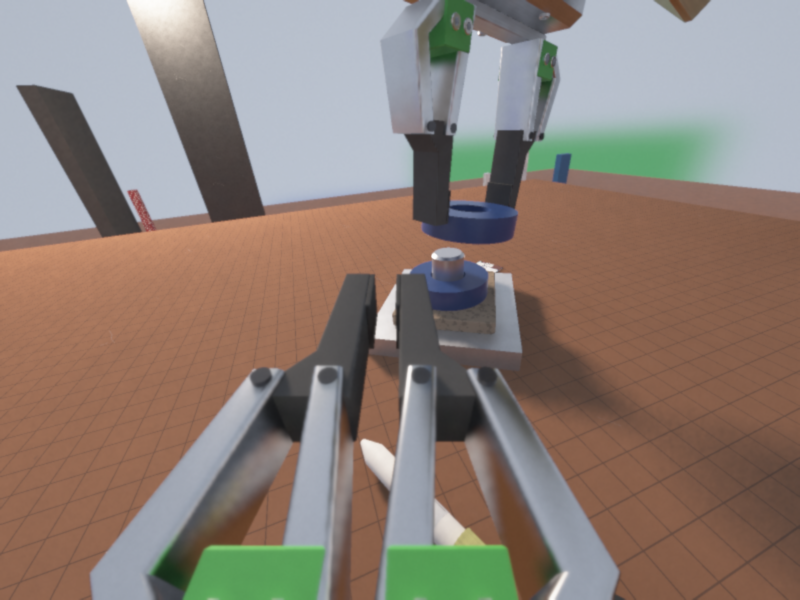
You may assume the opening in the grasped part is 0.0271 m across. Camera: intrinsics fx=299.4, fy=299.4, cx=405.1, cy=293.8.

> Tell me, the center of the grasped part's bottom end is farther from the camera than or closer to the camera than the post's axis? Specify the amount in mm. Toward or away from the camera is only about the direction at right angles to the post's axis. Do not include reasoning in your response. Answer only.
Closer, 11.6 mm

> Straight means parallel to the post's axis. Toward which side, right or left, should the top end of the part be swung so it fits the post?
left

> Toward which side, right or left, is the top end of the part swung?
right

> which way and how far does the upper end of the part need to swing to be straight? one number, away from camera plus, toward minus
-3°

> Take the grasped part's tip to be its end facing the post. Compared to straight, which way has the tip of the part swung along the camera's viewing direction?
Toward the camera
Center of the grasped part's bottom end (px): [466, 231]
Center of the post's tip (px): [447, 252]
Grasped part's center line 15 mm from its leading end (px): [469, 208]
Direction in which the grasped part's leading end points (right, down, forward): [-0.03, 0.89, 0.45]
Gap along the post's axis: 19.7 mm
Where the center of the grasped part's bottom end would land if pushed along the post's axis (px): [465, 258]
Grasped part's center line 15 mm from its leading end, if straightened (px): [467, 208]
